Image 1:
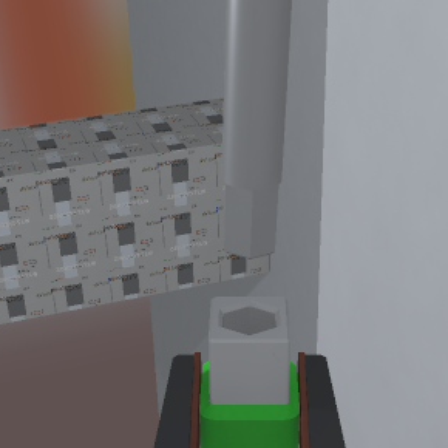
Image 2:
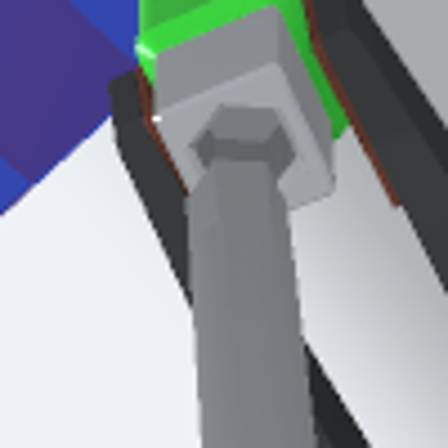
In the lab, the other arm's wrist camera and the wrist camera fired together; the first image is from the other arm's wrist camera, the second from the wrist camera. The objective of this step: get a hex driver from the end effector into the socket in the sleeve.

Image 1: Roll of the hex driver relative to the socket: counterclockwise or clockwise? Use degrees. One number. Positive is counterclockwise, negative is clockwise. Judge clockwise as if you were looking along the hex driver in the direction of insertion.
2
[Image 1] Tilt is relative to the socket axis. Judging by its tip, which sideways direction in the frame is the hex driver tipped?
Left
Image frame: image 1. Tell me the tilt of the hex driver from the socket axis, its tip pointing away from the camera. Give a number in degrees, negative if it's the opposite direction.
0
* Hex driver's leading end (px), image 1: (248, 248)
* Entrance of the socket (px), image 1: (249, 317)
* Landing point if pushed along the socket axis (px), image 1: (249, 310)
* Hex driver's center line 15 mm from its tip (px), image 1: (253, 141)
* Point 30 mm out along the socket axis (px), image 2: (249, 362)
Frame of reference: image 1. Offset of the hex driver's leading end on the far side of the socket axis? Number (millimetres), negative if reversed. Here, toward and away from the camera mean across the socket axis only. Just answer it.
1.8
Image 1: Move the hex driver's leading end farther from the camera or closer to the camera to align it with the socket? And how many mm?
1.8 mm closer
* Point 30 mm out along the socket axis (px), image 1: (249, 104)
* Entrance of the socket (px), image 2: (245, 156)
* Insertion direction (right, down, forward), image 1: [0.01, 0.87, 0.50]
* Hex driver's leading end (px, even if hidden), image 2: (236, 198)
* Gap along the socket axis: 9.6 mm
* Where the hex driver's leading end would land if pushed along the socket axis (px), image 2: (235, 136)
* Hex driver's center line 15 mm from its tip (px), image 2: (245, 299)
